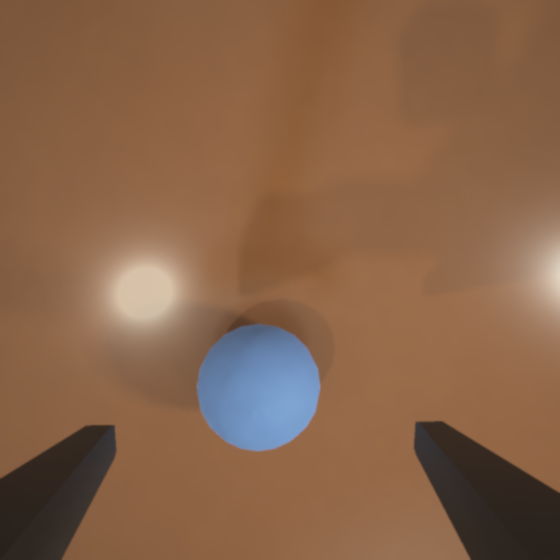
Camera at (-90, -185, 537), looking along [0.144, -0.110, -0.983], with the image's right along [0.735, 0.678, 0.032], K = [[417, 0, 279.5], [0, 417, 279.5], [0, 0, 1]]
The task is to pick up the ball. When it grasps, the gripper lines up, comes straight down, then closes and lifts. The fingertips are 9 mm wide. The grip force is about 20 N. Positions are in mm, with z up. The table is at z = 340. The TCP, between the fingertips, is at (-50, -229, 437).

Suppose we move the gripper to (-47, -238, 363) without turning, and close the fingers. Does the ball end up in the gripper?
Yes

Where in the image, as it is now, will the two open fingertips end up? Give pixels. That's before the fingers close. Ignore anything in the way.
(169, 362) and (347, 361)

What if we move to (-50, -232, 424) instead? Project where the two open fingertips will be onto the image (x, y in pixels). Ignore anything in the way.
(126, 419) and (394, 416)
